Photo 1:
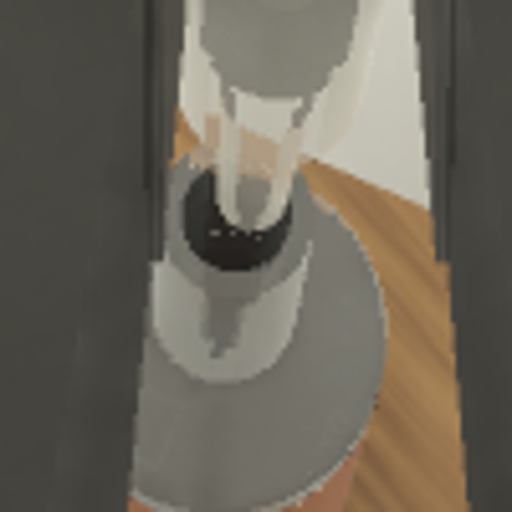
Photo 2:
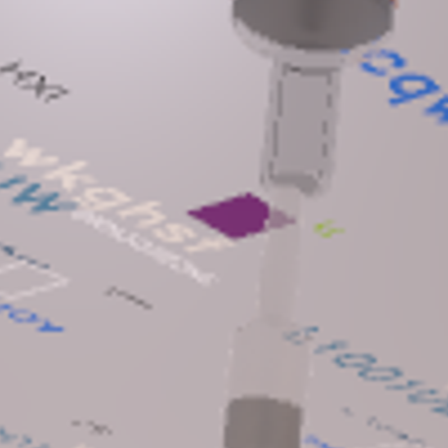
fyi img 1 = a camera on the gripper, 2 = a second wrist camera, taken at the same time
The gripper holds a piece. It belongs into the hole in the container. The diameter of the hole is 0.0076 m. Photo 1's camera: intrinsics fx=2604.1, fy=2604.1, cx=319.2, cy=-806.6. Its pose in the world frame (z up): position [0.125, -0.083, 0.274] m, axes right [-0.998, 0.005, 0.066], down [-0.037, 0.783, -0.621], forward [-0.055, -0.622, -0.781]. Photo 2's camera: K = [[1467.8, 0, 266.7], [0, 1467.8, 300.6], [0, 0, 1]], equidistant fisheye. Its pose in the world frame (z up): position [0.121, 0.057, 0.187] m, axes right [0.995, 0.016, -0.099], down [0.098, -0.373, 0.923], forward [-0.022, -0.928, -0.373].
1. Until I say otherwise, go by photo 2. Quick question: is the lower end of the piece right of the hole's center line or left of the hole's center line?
left

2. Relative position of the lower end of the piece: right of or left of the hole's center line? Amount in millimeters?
1 mm left

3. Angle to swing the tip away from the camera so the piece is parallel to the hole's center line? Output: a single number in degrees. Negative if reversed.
0.0
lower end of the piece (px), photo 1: x=252, y=195
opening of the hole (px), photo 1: x=236, y=215
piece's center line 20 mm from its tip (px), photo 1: x=267, y=94
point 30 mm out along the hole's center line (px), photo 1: x=257, y=57
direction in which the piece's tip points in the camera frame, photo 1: [-0.07, 0.62, 0.78]
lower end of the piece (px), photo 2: x=287, y=192
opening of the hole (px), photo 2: x=295, y=183
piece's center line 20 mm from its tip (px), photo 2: x=274, y=316
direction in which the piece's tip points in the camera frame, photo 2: [0.10, -0.92, 0.37]
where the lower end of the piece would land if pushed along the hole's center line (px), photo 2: x=288, y=186
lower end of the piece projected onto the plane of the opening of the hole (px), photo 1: x=251, y=201
